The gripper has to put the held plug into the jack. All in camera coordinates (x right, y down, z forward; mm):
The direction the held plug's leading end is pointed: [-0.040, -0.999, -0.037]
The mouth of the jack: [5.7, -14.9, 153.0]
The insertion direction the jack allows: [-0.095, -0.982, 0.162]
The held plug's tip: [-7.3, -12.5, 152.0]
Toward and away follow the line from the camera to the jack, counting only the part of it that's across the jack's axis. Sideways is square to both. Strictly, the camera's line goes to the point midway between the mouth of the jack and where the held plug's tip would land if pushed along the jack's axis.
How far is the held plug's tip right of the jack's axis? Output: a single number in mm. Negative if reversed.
-13.1

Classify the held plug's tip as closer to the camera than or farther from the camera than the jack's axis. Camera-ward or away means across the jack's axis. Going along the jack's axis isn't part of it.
Closer

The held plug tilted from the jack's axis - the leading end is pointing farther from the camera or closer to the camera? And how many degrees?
11° closer

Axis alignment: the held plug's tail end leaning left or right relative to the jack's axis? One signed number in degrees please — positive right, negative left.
-3
